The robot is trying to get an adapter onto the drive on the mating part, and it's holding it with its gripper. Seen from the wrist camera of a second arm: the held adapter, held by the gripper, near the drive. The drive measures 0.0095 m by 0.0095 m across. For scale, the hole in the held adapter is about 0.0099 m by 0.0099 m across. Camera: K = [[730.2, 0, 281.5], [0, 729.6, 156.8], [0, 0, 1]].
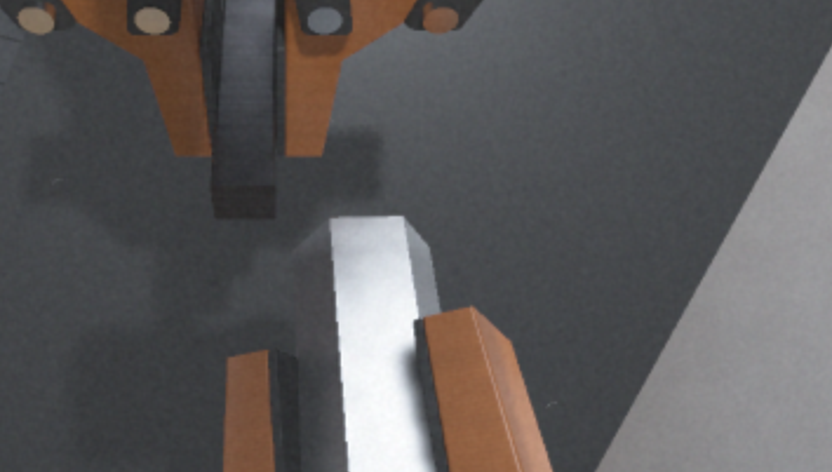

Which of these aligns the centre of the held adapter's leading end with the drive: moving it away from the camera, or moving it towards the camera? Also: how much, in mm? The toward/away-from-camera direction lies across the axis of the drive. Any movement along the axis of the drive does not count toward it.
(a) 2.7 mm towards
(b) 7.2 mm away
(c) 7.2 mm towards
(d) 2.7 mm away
c
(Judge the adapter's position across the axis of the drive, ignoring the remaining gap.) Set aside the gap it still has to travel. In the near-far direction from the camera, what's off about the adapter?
It's too far from the camera.
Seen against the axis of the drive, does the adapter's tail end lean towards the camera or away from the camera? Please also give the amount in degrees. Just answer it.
0.8° towards
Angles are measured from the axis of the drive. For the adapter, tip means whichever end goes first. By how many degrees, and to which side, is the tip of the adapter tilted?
1.5° to the left
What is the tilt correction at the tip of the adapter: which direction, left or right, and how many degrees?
Right, 1.5°
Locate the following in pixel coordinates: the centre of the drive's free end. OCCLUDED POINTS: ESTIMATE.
x=244, y=203
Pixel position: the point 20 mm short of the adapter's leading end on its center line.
x=374, y=375
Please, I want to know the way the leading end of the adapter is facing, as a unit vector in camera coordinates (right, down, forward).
[-0.03, -0.80, 0.61]
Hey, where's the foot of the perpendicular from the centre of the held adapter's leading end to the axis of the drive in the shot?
x=243, y=225
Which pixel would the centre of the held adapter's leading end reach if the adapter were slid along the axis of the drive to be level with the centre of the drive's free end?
x=359, y=226
